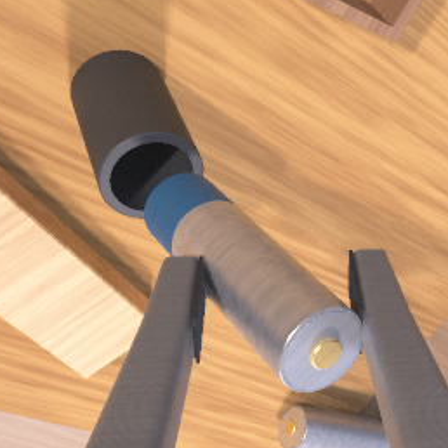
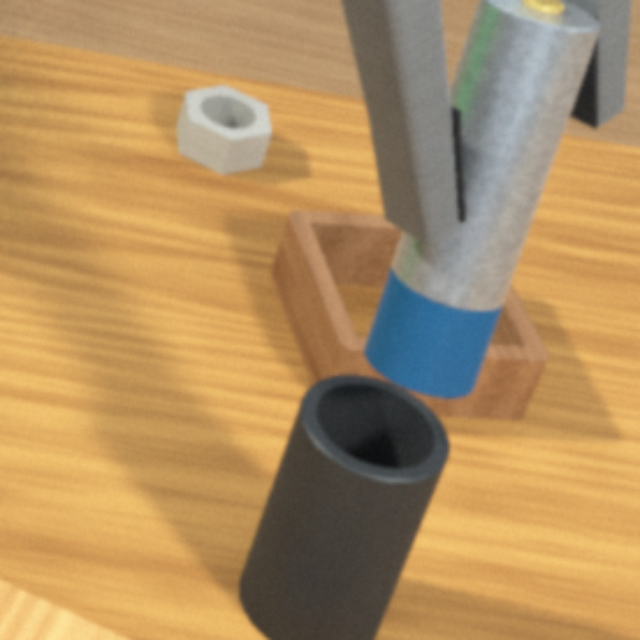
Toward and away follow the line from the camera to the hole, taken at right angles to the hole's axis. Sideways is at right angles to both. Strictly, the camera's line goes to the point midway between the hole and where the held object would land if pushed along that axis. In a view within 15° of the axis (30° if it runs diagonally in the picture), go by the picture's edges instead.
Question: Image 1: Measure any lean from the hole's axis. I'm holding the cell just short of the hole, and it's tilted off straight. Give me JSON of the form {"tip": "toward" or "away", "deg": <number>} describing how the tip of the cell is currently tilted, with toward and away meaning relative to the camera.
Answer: {"tip": "away", "deg": 6}
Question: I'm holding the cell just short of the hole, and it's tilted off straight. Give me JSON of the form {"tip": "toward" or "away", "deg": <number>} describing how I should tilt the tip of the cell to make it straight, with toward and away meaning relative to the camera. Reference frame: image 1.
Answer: {"tip": "toward", "deg": 6}
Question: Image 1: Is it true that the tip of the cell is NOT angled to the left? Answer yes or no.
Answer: no
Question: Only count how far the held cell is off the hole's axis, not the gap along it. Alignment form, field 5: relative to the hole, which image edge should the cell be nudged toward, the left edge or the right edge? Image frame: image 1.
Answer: Left edge
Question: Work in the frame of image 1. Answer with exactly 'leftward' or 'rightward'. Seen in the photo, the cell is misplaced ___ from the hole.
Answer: rightward
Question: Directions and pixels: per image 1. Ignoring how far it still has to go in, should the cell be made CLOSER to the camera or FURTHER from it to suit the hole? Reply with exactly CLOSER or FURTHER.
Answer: CLOSER
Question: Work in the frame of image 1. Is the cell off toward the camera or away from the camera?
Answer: away from the camera
